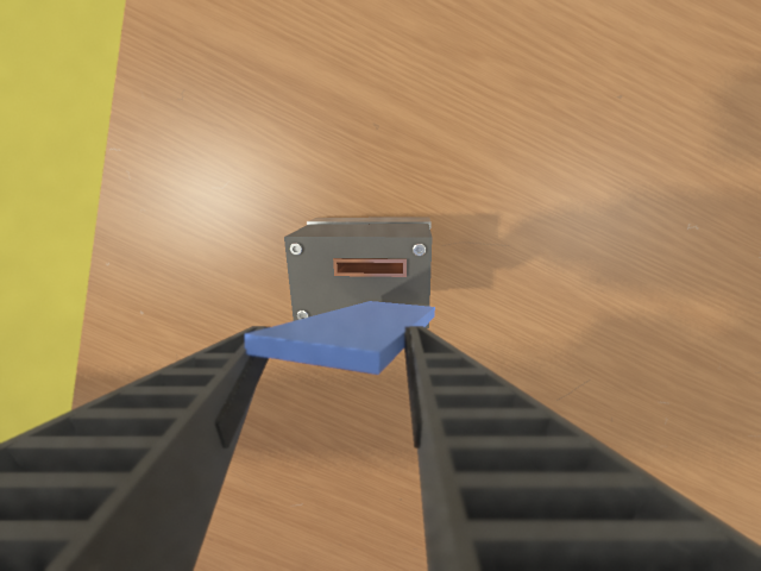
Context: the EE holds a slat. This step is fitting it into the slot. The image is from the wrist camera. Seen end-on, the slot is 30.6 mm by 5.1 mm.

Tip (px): (401, 308)
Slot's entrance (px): (369, 268)
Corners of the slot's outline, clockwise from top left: (336, 262), (403, 262), (403, 273), (337, 272)
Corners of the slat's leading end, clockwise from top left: (370, 301), (435, 306), (434, 316), (369, 310)
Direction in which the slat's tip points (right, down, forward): [0.28, -0.04, 0.96]
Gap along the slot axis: 7.8 mm
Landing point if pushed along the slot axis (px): (402, 302)
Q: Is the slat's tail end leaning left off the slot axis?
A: Yes
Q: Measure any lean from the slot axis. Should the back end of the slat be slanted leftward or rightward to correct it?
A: It should be slanted rightward.
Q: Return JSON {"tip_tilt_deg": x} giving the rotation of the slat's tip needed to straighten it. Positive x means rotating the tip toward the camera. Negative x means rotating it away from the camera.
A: {"tip_tilt_deg": 13.7}
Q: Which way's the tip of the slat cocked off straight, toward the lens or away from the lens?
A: Away
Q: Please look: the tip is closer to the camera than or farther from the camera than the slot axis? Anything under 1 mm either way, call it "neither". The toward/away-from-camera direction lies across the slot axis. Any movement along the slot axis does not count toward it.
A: Farther
